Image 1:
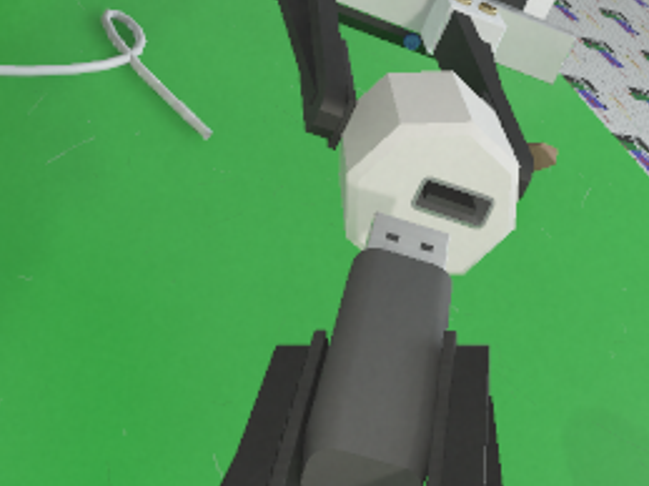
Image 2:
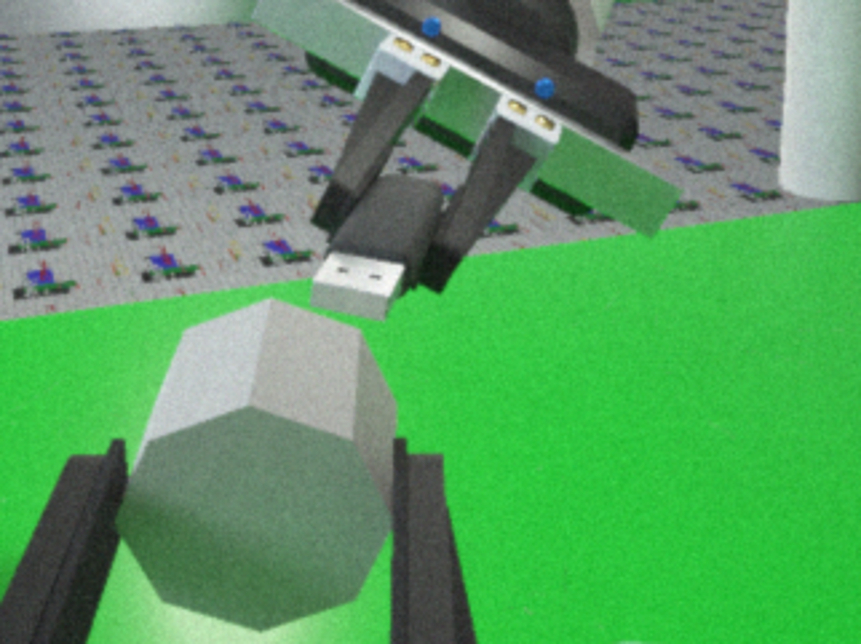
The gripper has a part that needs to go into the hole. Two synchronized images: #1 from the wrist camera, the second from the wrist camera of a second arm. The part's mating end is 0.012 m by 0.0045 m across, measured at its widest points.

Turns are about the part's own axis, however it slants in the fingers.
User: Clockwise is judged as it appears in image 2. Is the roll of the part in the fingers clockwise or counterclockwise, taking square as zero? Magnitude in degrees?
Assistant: Counterclockwise, 19 degrees
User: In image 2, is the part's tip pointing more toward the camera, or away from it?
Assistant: Toward
